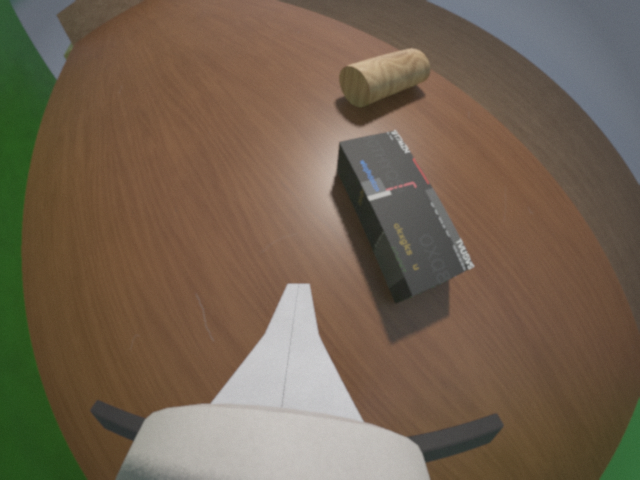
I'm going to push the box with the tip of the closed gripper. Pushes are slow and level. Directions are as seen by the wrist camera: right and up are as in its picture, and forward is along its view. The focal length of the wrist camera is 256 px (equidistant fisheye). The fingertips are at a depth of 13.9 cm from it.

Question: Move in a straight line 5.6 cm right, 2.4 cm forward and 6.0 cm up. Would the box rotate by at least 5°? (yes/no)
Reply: yes

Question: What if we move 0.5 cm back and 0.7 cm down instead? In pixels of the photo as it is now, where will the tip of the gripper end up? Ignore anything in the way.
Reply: [298, 305]

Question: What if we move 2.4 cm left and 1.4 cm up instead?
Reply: [256, 265]

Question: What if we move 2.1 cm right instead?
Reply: [338, 291]
